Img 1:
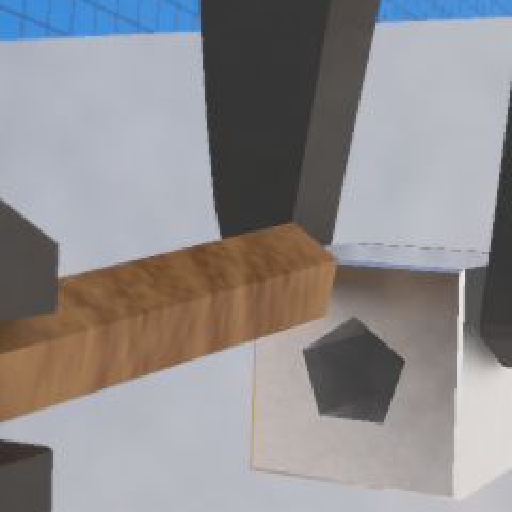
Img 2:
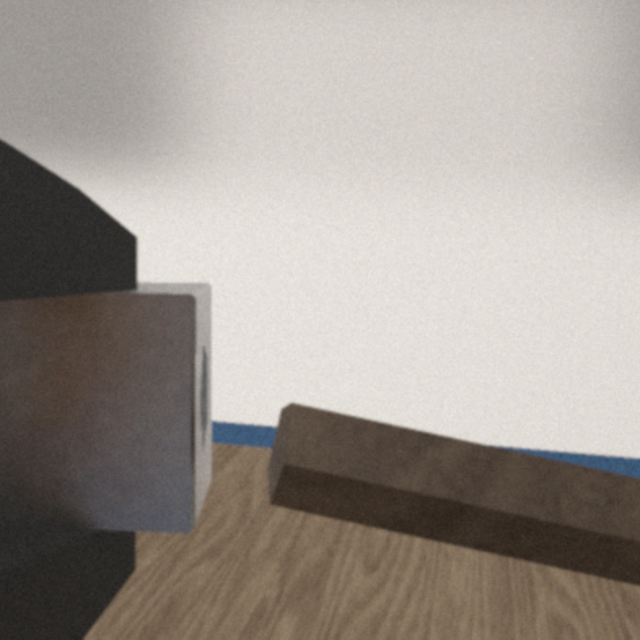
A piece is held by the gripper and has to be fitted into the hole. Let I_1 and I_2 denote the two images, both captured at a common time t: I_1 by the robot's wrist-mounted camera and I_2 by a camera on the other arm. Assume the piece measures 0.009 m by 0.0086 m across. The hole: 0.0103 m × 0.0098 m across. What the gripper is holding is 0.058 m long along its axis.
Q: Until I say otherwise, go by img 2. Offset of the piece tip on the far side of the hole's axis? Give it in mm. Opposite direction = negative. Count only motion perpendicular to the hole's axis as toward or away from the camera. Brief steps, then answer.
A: Img 2: tip at (278, 449), hole at (204, 396)
Img 1: tip at (297, 273), hole at (352, 373)
Let g be the gap along the axis, d the offset away from img 2's camera, and s the offset downward in img 2
s ≈ 4.6 mm
In img 2 it looks 6.5 mm out along the axis: 1.0 g + 0.07 d = 6.5
In img 1 it looks -10.1 mm across the axis (down is positive): 0.85 d - 0.53 s = -10.1
Solving: g = 7.1 mm, d = -9.0 mm
Answer: -9.0

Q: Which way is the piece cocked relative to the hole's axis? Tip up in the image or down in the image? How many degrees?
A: 11° up

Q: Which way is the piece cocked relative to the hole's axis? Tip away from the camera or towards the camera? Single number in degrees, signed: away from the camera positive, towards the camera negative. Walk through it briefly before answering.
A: If it were straight, the piece would be seen about 89° from end-on
It's seen about 98° from end-on
Its rear end leans 98 - 89 = 9° away from the camera, so its tip points towards the camera
Answer: -9

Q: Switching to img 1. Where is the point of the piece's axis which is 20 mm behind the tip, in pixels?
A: (161, 311)

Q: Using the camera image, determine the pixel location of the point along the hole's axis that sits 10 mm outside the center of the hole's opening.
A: (313, 385)

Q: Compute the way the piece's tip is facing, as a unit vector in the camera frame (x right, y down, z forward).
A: [0.67, -0.07, 0.74]

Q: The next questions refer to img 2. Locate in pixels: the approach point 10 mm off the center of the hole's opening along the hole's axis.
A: (309, 398)

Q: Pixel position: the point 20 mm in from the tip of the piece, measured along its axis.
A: (505, 499)

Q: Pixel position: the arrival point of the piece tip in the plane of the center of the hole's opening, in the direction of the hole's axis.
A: (196, 446)

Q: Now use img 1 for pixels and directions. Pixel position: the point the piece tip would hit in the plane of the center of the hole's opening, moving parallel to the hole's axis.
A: (325, 269)

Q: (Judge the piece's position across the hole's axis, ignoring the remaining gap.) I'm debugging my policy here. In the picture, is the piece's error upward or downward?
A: Upward

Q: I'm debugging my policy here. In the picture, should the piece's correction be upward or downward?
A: Downward
